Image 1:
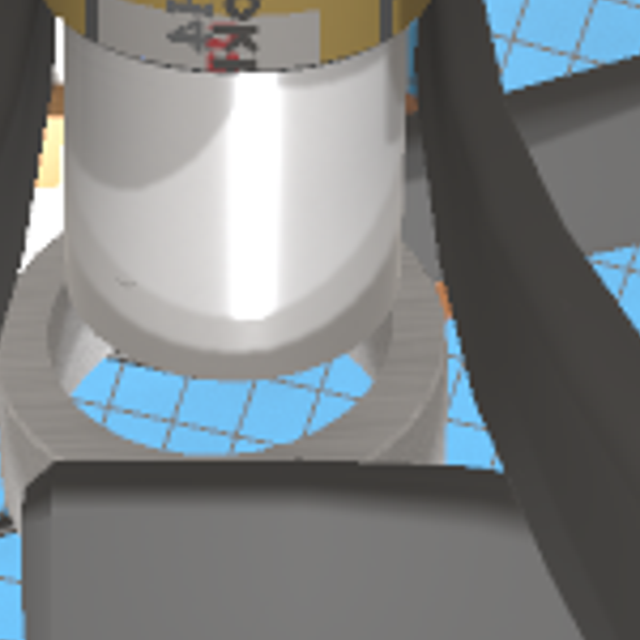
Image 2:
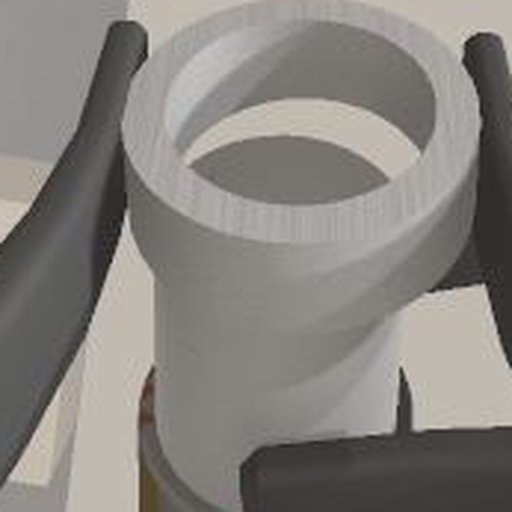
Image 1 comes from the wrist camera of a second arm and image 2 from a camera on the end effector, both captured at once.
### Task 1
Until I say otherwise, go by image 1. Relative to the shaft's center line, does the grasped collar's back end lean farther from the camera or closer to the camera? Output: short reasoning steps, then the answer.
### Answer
Leading end at (219, 319)
10 mm back along its center line: (223, 431)
If it were straight, that would be at (218, 434)
The difference has a component of 3.7 px farther from the camera
At about 9.69 px/mm, that's 3.7 / 9.69 = 0.4 mm
Its back end leans asin(0.4 / 10) = 2° that way, so its leading end points closer to the camera
Final answer: Farther
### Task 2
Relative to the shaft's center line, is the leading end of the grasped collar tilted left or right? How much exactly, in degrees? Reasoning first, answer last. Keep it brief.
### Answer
Leading end at (219, 319)
10 mm back along its center line: (223, 431)
If it were straight, that would be at (218, 434)
The difference has a component of 4.9 px right
At about 13.02 px/mm, that's 4.9 / 13.02 = 0.4 mm
Its back end leans asin(0.4 / 10) = 2° that way, so its leading end points left
Final answer: Left, 2 degrees
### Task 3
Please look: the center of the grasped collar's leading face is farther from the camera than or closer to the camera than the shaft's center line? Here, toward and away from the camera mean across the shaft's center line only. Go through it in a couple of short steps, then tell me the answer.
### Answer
Image 1: leading end at (219, 319), shaft at (232, 262)
Image 2: leading end at (302, 187), shaft at (282, 221)
Let g be the gap along the axis, d the offset away from image 1's camera, and s the offset to the right in image 1
s ≈ -0.9 mm
In image 1 it looks 3.9 mm out along the axis: 0.81 g - 0.58 d = 3.9
In image 2 it looks 1.9 mm across the axis (right is positive): -1.0 d = 1.9
Solving: g = 3.5 mm, d = -1.9 mm
Final answer: Closer
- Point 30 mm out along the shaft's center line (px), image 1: (228, 598)
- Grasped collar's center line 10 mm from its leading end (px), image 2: (301, 105)
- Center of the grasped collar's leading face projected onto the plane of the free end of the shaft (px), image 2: (301, 215)
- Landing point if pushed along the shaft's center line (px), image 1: (220, 278)
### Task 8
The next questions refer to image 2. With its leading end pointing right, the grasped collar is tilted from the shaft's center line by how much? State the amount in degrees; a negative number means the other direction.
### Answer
2
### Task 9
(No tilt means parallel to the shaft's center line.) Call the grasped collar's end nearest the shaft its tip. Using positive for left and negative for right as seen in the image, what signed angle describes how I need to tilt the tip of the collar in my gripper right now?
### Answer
2°
